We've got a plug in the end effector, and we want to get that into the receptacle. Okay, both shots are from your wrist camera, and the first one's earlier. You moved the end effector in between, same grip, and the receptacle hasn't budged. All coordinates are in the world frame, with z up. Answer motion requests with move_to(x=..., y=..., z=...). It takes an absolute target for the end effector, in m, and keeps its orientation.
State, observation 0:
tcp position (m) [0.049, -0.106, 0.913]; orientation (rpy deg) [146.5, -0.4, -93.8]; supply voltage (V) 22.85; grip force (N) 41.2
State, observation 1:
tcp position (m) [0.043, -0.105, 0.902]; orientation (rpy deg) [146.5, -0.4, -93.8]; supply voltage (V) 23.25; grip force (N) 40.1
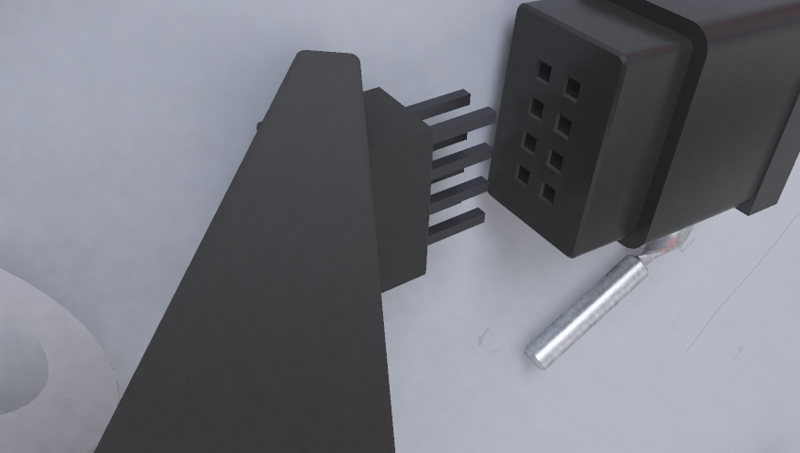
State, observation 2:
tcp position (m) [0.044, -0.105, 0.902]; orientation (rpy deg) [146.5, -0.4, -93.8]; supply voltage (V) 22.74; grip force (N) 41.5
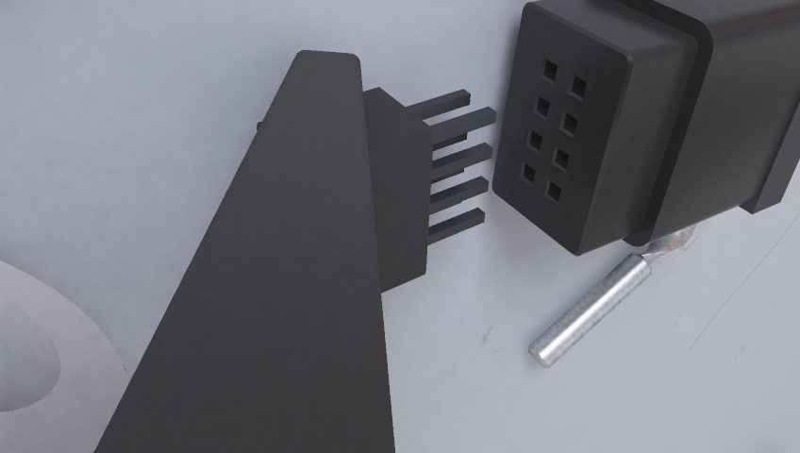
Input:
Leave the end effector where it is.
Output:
move_to(x=0.044, y=-0.105, z=0.902)

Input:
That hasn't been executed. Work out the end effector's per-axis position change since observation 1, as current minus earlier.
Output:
[0.001, 0.000, 0.000]
